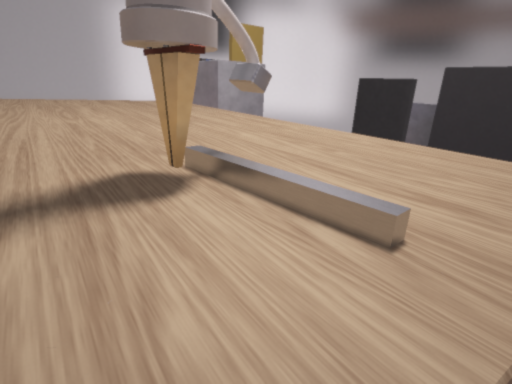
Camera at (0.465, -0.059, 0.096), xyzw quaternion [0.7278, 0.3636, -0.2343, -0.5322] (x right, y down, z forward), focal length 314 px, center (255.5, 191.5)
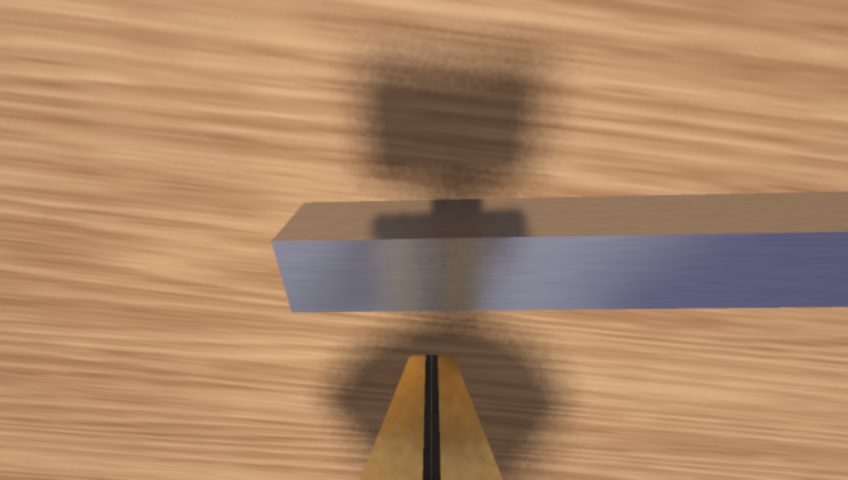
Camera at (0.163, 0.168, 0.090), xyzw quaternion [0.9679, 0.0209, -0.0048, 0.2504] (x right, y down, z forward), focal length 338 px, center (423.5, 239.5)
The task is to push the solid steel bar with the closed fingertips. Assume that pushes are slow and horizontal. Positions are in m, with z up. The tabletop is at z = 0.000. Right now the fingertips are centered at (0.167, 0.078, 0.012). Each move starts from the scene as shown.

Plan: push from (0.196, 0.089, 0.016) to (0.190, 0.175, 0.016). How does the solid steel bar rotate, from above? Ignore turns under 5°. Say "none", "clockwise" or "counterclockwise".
clockwise

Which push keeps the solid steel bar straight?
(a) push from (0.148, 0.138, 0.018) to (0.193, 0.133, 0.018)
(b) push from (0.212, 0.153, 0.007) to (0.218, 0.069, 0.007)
(a)

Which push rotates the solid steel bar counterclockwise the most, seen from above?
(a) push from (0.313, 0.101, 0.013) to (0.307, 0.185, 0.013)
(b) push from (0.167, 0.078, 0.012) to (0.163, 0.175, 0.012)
(a)

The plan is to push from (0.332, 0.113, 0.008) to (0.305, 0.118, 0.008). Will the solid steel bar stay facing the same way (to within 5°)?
Yes

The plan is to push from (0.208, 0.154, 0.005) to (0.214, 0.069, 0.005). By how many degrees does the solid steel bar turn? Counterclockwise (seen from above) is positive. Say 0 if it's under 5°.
30

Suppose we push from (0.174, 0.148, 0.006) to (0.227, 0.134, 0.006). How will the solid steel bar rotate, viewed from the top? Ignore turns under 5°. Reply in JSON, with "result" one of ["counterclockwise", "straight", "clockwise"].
{"result": "straight"}
